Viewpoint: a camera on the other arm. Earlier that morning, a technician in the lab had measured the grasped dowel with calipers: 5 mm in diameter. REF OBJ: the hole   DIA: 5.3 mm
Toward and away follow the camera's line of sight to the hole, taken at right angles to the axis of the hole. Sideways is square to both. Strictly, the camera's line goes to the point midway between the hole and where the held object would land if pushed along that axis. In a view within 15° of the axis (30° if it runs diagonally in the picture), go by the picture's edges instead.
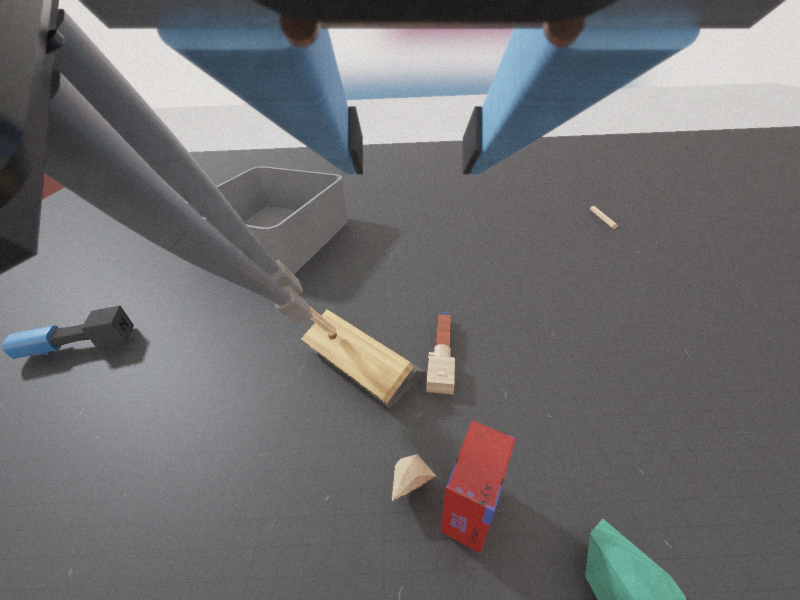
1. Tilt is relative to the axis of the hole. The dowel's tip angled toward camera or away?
toward
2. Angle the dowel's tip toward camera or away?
away
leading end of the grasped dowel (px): (333, 331)
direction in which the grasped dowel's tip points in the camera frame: [0.48, 0.56, 0.68]
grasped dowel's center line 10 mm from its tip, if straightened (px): (325, 323)
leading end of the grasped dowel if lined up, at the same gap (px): (329, 331)
